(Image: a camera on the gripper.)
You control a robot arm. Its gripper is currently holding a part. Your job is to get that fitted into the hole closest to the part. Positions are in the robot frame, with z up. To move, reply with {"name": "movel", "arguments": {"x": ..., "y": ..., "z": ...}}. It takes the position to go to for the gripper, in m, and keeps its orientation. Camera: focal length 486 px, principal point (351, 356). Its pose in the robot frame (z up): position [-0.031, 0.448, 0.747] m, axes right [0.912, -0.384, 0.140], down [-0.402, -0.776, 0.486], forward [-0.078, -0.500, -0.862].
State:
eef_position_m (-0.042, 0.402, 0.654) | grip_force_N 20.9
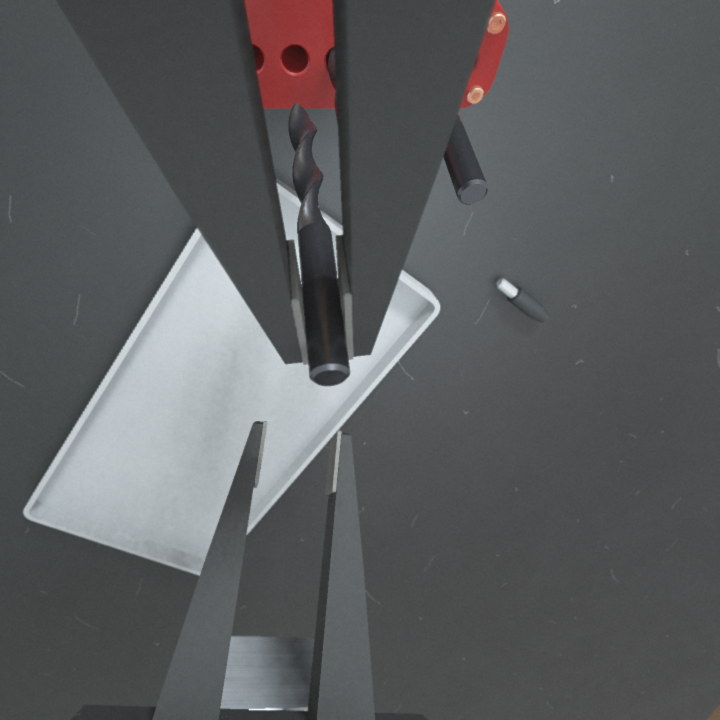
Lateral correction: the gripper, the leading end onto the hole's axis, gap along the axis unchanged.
{"name": "movel", "arguments": {"x": -0.042, "y": 0.402, "z": 0.654}}
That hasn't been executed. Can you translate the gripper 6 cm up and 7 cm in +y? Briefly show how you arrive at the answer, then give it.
Now at (-0.042, 0.402, 0.654)
Move by (0.000, 0.070, 0.060)
x: -0.042 + 0.000 = -0.042
y: 0.402 + 0.070 = 0.472
z: 0.654 + 0.060 = 0.714
Answer: {"name": "movel", "arguments": {"x": -0.042, "y": 0.472, "z": 0.714}}
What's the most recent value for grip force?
20.9 N
